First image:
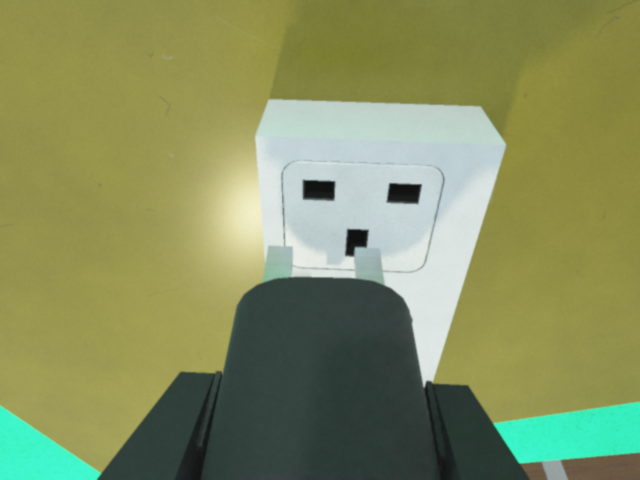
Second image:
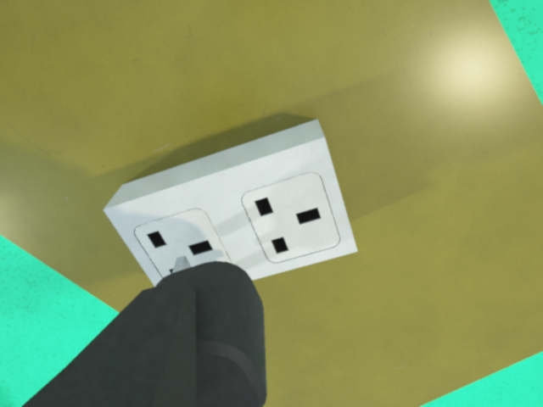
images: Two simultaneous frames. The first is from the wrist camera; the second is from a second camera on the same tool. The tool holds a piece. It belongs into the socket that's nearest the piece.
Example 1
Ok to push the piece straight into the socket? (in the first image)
No. Tilt the piece's tail end 3° toward the camera, pivoting on its tip. Shift the piece 9.6 mm right and 11.3 mm toward the camera. Then guide it straight in.
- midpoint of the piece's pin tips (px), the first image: (323, 277)
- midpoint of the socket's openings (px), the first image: (358, 221)
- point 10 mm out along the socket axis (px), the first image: (359, 244)
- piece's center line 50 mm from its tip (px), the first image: (320, 472)
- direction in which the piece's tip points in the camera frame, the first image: [0.02, -0.66, 0.75]
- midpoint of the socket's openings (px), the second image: (186, 252)
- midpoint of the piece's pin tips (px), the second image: (214, 273)
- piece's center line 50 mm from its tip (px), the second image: (199, 368)
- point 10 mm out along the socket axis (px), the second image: (181, 265)
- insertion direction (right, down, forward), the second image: [-0.01, -0.50, 0.87]
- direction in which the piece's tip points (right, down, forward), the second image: [-0.05, -0.46, 0.89]
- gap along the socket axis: 9.9 mm
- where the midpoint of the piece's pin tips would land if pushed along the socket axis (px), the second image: (216, 260)
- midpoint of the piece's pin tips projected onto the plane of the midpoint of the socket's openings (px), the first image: (324, 253)
